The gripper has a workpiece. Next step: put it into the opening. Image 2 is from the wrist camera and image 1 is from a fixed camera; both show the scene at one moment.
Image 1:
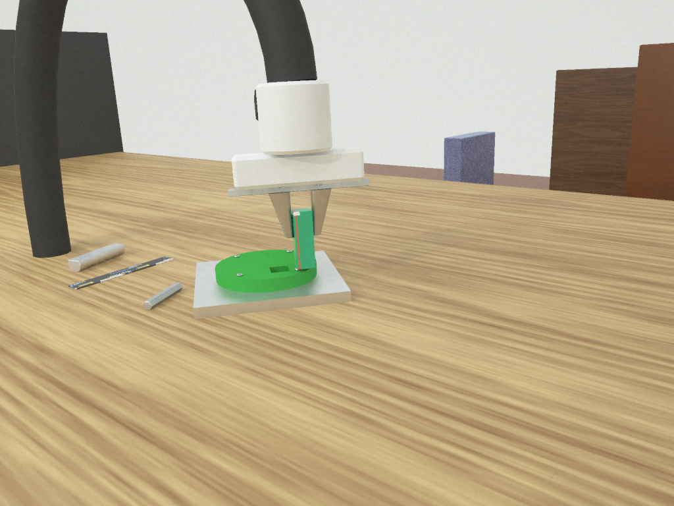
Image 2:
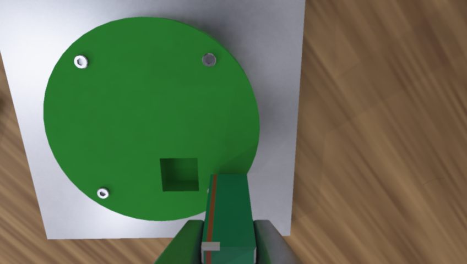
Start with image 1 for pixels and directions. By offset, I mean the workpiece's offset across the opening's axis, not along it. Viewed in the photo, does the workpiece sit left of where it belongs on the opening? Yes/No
No
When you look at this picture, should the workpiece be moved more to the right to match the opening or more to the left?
left
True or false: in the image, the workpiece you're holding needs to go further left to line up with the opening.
True
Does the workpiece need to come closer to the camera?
No.
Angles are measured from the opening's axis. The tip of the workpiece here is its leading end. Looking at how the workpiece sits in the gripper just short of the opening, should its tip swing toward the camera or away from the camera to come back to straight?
Its tip should swing 2.1° away from the camera.
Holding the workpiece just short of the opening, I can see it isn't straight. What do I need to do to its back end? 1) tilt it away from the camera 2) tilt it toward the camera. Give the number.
2
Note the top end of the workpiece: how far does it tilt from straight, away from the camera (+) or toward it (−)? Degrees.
2.1°
